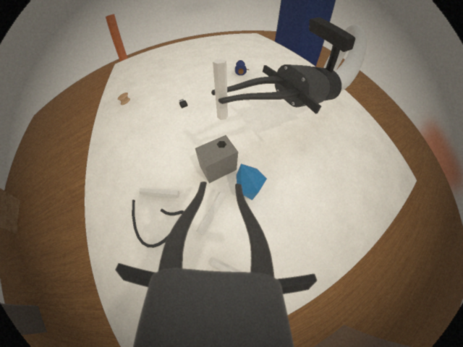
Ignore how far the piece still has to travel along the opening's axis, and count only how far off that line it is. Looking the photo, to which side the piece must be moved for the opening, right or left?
Left
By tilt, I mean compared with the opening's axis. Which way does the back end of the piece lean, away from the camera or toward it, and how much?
Away from the camera, 2 degrees.
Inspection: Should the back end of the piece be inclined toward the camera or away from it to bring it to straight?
The back end should be inclined 2° toward the camera.
